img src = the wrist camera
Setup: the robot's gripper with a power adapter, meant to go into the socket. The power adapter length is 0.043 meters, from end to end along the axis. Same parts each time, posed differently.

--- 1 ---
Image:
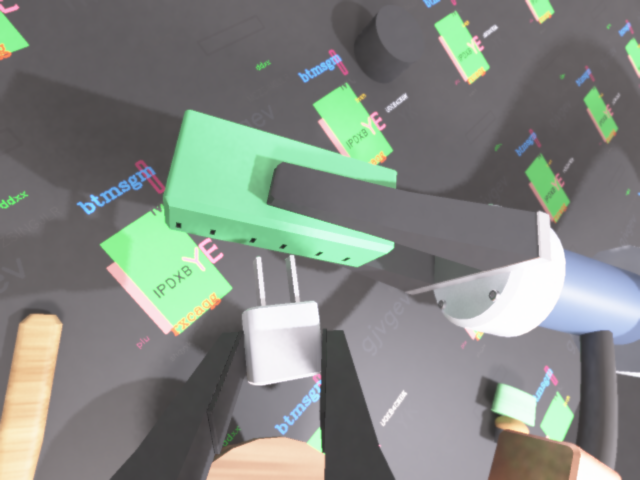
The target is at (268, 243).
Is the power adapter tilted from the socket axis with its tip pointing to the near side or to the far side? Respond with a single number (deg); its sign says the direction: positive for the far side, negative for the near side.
-1
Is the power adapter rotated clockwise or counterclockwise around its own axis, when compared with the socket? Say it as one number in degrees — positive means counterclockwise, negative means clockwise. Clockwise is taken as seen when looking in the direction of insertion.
-1
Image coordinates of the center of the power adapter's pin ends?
(273, 257)
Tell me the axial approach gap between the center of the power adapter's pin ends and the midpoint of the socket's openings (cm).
0.84 cm

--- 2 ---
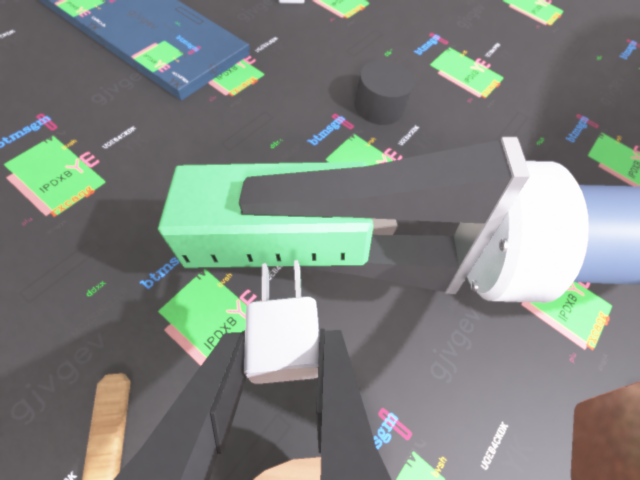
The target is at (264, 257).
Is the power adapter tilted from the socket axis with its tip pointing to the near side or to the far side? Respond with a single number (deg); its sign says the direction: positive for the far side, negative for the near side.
1
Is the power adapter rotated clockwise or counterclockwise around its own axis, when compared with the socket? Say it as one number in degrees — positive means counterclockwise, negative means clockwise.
1
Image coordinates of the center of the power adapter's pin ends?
(281, 265)
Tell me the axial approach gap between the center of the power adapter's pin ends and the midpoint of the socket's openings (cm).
1.07 cm

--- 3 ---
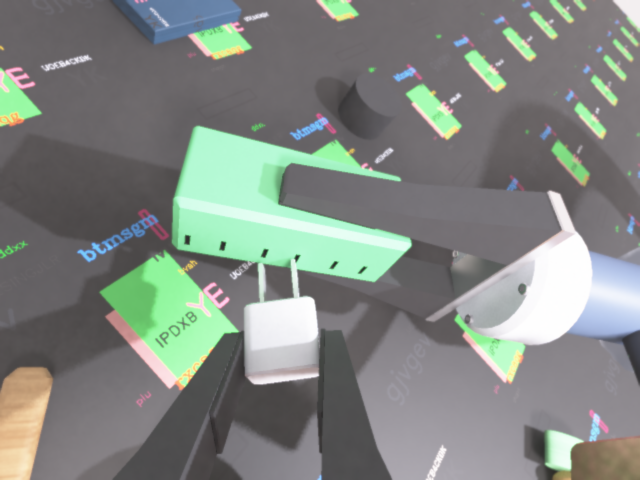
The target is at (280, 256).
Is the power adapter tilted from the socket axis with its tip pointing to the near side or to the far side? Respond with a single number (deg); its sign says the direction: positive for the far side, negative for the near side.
-1
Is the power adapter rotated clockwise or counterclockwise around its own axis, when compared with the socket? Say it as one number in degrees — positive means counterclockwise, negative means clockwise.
22
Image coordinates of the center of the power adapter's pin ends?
(277, 264)
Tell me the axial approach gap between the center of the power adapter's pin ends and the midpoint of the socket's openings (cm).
0.10 cm

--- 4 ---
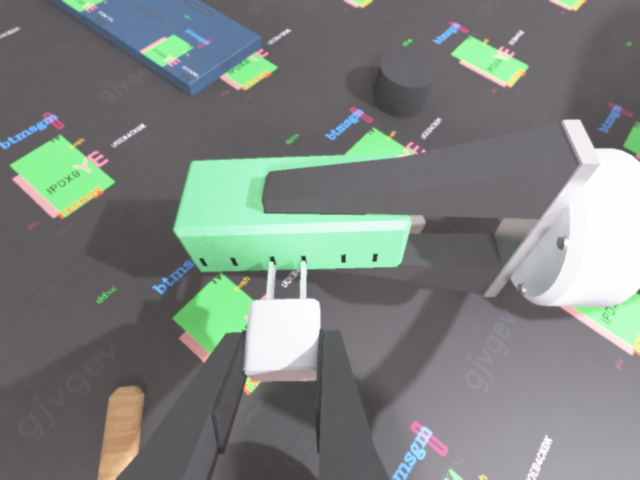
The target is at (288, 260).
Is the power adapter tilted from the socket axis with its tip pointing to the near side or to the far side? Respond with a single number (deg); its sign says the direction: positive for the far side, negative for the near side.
0
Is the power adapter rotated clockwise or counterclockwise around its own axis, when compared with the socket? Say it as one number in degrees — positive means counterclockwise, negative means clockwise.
0
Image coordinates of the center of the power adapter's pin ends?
(288, 264)
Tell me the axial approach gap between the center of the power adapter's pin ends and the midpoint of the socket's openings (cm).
0.22 cm

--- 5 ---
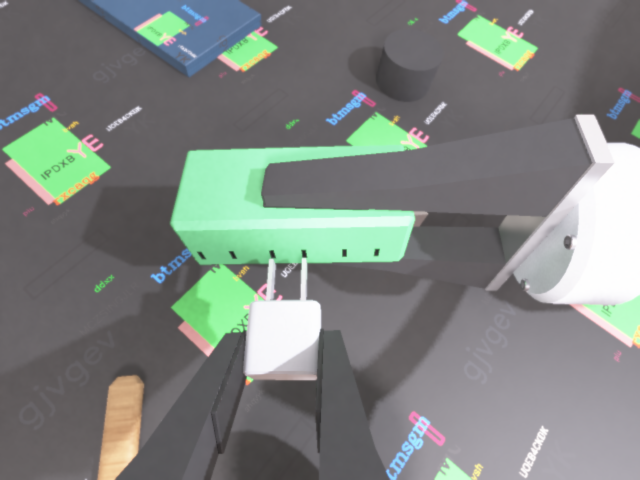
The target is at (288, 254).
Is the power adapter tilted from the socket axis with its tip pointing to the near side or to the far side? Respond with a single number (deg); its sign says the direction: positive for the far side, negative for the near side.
-3
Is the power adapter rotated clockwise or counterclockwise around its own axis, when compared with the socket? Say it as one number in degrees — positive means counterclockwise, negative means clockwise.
0
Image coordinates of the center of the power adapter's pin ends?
(288, 261)
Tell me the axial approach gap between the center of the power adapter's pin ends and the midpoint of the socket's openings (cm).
0.32 cm

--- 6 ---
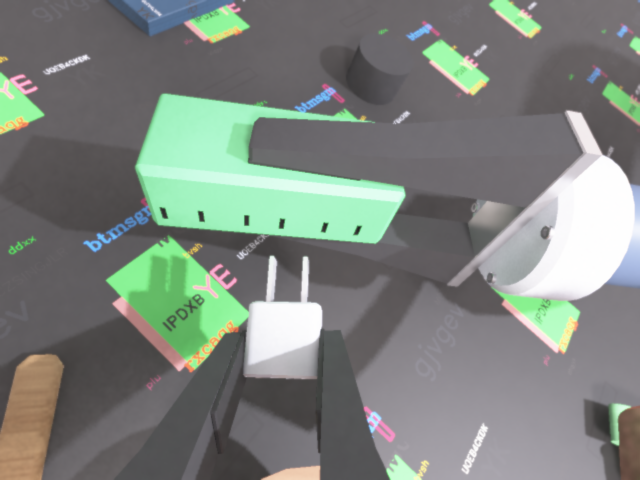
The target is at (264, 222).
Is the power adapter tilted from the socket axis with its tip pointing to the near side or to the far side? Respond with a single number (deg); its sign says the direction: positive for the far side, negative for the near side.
-12
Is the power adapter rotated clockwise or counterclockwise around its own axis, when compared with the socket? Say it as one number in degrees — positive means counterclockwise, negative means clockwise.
13
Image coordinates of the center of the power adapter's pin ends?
(289, 258)
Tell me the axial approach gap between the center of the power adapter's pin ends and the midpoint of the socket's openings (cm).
0.75 cm

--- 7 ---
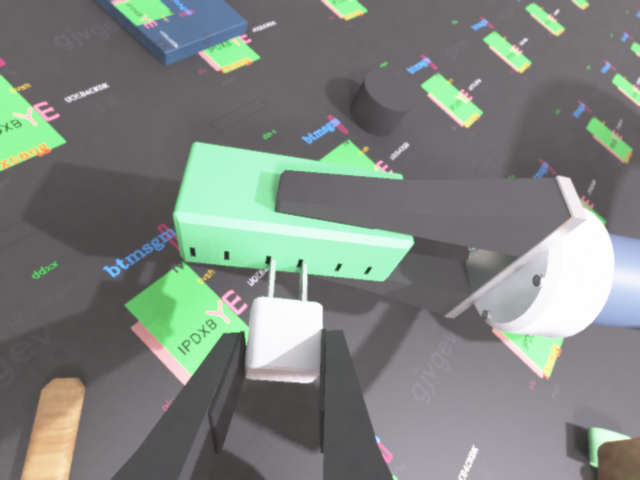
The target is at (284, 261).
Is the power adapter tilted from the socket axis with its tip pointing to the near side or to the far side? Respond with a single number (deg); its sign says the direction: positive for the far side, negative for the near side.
0
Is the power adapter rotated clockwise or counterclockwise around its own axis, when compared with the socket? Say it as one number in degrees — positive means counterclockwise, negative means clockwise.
-3
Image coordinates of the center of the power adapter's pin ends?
(288, 264)
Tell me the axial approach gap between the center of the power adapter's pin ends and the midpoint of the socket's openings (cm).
0.02 cm

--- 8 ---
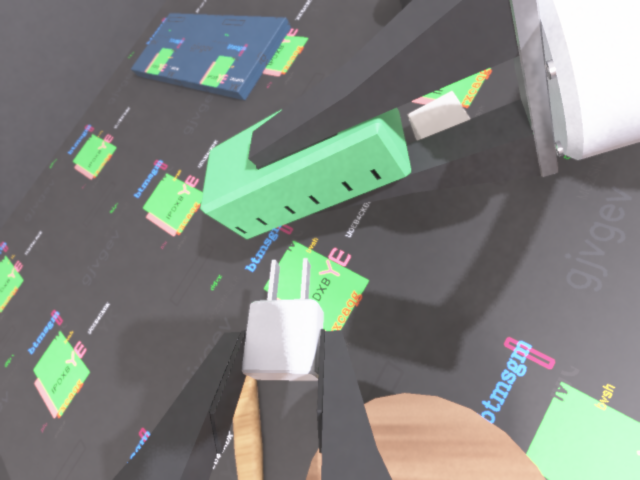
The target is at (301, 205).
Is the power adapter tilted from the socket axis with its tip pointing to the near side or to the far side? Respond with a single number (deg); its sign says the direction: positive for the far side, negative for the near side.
-3
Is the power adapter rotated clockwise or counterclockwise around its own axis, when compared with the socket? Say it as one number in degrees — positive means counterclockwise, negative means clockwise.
-21
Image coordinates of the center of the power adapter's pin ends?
(291, 262)
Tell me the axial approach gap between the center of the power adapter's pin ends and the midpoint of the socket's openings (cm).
2.70 cm
